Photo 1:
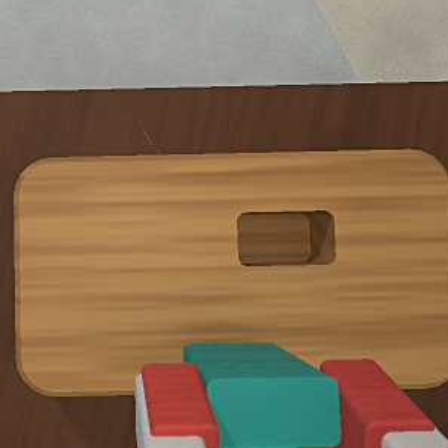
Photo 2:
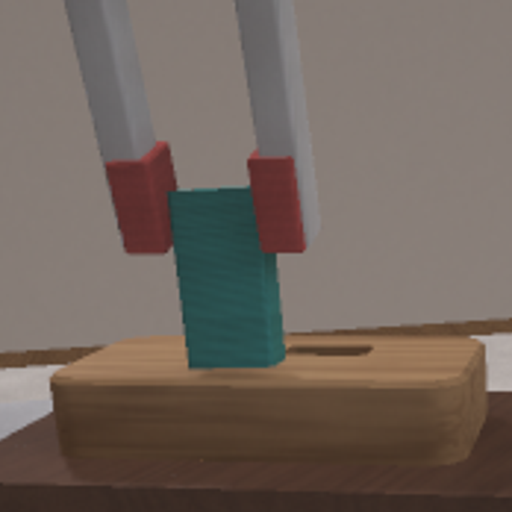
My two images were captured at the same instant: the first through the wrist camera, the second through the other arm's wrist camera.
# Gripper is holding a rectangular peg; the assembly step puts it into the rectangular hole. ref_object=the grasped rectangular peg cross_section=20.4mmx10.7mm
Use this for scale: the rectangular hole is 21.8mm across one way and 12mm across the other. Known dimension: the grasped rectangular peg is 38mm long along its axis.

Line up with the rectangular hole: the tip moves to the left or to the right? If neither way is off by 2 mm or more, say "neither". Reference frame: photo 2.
right

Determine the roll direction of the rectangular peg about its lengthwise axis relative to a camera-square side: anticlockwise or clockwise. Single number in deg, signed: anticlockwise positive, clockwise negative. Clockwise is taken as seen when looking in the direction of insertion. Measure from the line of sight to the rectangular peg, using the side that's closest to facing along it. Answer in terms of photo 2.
-19

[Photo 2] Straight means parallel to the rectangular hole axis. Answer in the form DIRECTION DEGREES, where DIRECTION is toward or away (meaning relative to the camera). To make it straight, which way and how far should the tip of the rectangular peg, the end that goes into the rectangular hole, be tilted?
away 2

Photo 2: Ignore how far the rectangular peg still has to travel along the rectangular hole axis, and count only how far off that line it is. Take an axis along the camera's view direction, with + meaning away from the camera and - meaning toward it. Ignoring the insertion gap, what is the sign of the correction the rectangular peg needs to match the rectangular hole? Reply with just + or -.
+

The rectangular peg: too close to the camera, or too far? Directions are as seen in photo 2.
Too close

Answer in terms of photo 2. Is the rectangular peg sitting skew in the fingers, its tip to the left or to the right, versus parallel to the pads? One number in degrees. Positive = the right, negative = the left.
+2

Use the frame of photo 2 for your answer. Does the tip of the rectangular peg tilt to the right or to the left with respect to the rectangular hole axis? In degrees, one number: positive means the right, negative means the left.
+1

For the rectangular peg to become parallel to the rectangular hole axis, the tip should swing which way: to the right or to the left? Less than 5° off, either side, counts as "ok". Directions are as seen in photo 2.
ok

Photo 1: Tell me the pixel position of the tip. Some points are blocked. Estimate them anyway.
[230, 368]

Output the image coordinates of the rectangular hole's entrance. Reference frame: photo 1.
[286, 238]

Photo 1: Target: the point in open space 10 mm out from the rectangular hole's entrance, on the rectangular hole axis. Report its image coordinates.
[300, 238]

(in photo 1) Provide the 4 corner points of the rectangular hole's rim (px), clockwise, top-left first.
[236, 212], [333, 210], [336, 264], [238, 266]

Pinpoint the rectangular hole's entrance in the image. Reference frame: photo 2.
[327, 350]

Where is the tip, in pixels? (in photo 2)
[237, 363]

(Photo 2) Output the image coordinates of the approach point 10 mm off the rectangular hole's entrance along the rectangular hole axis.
[325, 309]

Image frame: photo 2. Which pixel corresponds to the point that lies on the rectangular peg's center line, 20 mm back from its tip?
[227, 272]

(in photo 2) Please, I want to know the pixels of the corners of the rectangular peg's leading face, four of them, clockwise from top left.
[186, 369], [203, 360], [287, 358], [274, 367]

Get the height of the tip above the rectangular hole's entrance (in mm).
2.4 mm

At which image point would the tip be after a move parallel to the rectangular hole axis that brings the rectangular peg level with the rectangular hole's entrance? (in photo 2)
[238, 374]

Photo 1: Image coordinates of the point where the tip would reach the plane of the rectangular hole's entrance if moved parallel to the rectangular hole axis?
[228, 366]
